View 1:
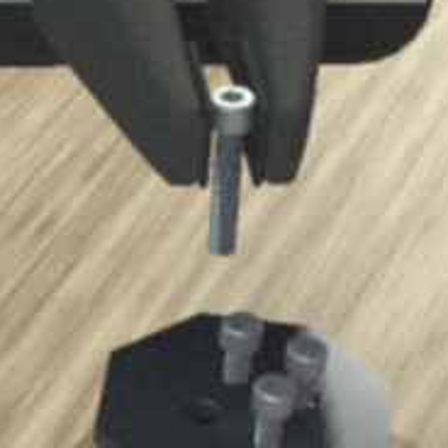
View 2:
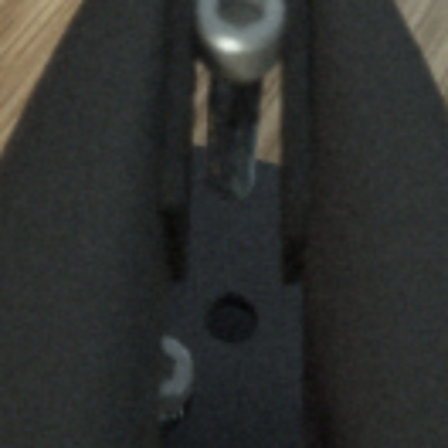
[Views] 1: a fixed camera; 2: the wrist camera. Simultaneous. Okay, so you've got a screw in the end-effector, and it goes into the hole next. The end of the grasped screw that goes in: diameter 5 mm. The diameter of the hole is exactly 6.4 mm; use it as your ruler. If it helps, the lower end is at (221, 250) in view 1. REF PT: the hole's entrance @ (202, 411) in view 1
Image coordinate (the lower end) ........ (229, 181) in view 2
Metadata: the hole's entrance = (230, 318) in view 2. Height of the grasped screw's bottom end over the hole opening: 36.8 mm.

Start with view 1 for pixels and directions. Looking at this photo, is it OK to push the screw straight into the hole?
Yes. It's lined up and straight, so guide it straight in.
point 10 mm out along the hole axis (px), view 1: (207, 370)
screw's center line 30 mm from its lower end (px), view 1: (232, 97)
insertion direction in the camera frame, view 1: [-0.07, 0.73, 0.68]
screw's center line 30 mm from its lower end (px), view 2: (240, 7)
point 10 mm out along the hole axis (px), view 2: (230, 287)
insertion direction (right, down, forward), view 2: [0.00, 0.57, 0.82]
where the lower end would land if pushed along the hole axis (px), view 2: (227, 318)
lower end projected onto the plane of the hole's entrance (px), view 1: (204, 411)

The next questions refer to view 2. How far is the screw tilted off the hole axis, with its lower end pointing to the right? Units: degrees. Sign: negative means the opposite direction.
-1

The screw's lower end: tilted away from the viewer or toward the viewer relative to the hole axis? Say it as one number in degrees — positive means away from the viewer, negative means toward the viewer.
1
